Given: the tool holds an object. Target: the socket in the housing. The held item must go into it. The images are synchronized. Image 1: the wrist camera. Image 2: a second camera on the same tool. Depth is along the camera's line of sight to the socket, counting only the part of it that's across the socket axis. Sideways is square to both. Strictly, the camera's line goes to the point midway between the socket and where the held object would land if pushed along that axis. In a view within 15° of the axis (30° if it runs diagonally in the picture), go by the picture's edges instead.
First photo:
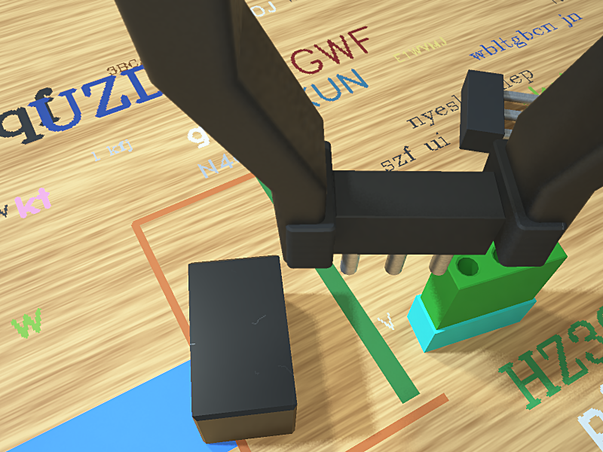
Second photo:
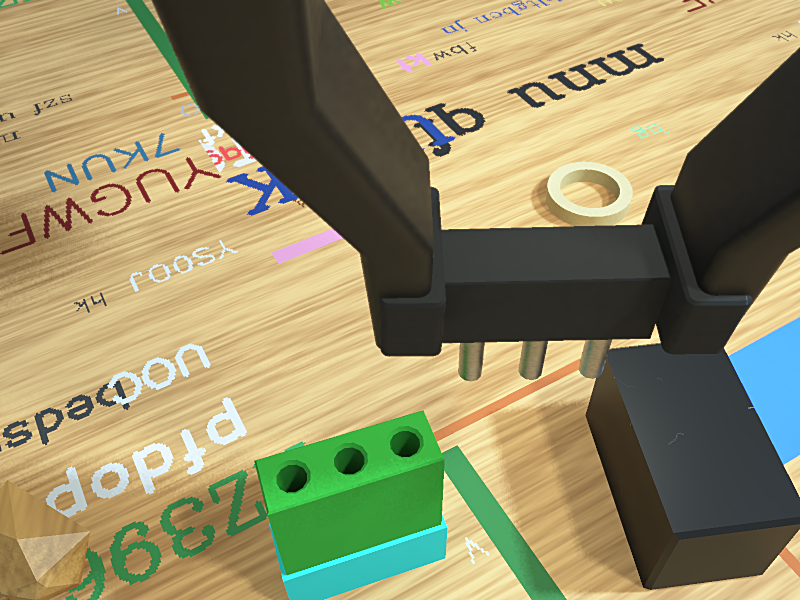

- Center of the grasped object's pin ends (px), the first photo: [393, 267]
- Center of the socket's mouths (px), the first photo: [504, 254]
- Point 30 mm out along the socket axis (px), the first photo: [541, 196]
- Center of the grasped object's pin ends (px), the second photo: [530, 370]
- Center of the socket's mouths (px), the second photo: [349, 459]
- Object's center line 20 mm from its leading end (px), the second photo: [542, 305]
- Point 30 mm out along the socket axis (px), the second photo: [337, 371]
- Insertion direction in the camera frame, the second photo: [0.02, 0.66, 0.75]
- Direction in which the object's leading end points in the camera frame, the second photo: [0.02, 0.66, 0.76]
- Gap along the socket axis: 12.9 mm
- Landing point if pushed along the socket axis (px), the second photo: [523, 406]
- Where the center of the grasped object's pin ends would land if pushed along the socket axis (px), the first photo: [385, 289]
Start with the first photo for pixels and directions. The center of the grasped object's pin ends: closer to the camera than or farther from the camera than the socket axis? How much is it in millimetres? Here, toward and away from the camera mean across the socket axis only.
28.7 mm closer
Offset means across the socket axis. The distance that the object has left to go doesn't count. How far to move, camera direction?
28.7 mm away from the camera.
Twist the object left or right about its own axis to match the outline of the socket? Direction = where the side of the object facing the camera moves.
Right
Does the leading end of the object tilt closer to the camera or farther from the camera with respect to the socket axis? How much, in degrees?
0 deg
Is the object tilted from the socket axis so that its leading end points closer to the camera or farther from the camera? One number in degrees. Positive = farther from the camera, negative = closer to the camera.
0
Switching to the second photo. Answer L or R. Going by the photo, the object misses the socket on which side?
R
